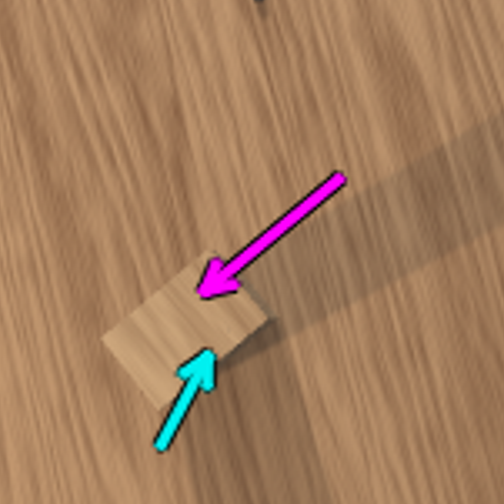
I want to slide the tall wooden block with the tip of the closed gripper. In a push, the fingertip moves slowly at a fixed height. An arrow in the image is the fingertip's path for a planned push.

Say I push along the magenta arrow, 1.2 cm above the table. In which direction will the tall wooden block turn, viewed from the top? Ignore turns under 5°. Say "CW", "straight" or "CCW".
CCW
